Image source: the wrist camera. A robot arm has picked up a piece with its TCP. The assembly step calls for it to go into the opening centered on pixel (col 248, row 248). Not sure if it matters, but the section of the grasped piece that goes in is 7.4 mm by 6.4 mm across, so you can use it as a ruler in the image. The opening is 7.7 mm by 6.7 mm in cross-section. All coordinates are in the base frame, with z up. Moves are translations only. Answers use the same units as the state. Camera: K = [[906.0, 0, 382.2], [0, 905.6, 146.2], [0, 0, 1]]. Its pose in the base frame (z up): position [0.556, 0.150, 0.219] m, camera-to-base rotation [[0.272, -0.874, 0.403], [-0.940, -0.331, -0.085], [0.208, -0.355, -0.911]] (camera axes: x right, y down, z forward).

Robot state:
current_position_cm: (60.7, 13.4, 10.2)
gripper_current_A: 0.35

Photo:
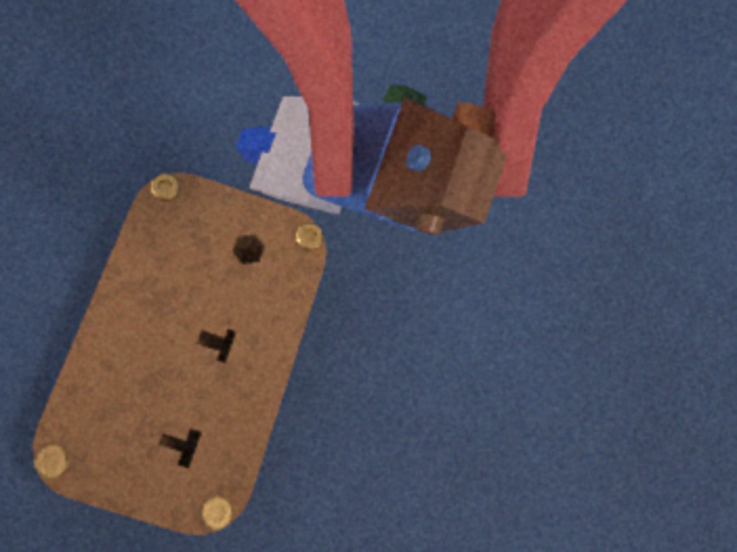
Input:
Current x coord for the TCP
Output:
60.7 cm
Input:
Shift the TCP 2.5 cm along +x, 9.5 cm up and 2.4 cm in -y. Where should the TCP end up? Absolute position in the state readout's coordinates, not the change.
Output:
(63.2, 11.0, 19.7)
